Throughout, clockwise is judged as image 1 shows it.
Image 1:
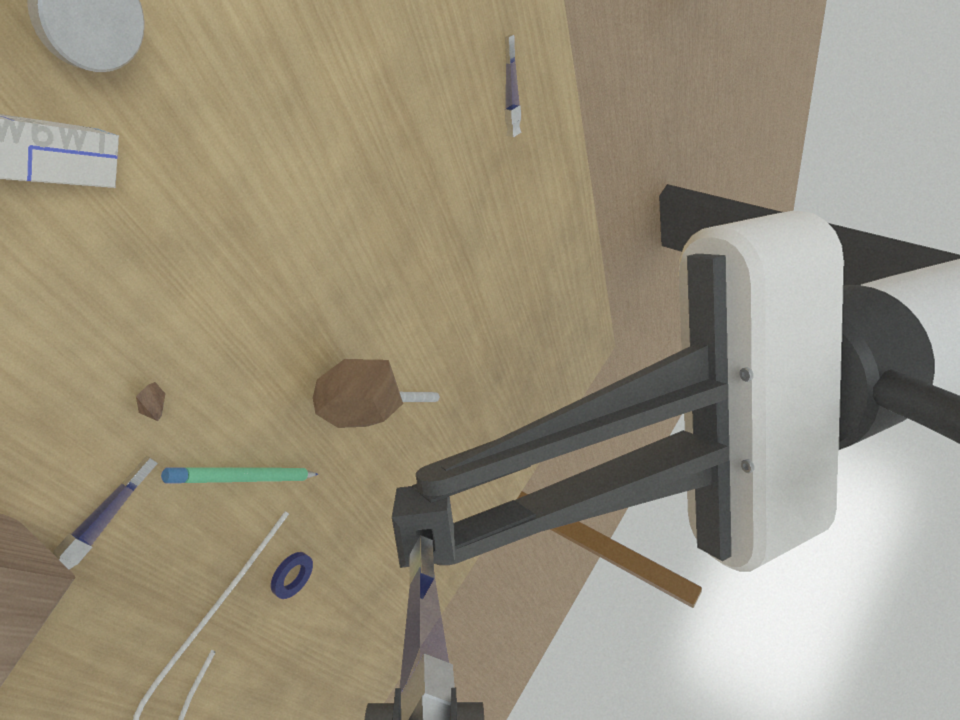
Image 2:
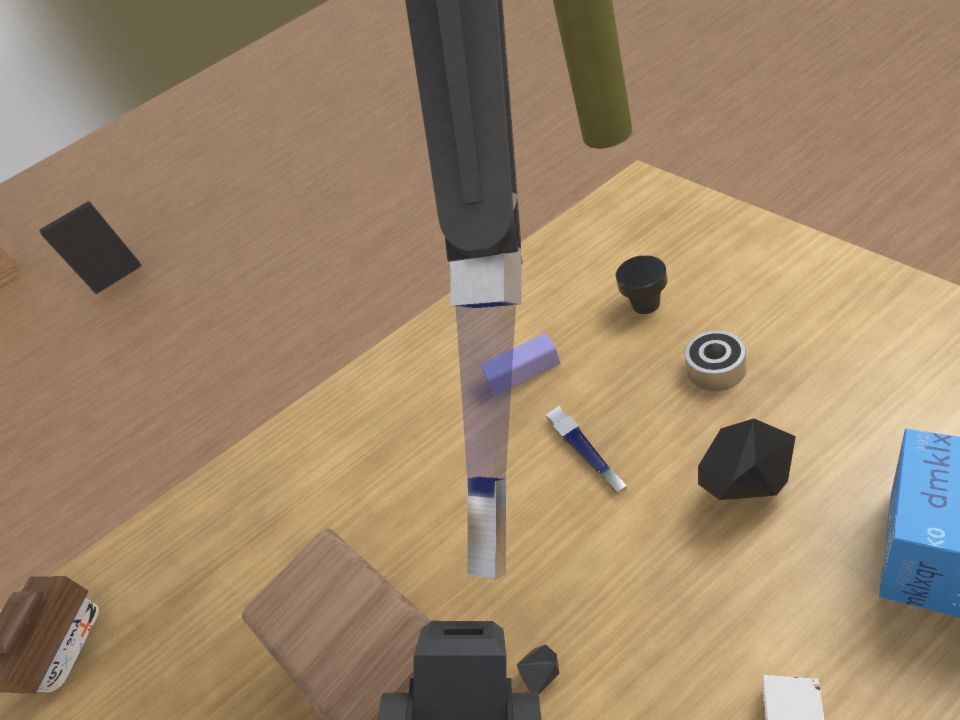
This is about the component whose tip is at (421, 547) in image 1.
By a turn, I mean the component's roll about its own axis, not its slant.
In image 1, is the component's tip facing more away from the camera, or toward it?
away
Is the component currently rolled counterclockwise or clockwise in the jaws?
clockwise
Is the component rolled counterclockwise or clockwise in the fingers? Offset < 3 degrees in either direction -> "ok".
clockwise
